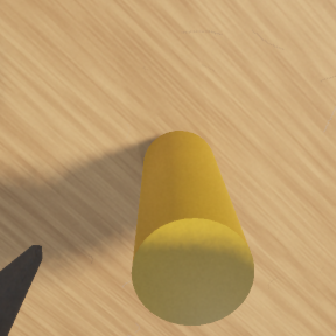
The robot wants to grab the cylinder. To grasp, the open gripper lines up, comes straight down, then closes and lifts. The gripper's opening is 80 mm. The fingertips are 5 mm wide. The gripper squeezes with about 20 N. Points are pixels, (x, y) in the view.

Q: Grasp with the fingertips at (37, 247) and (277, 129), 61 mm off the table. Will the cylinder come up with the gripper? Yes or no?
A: No
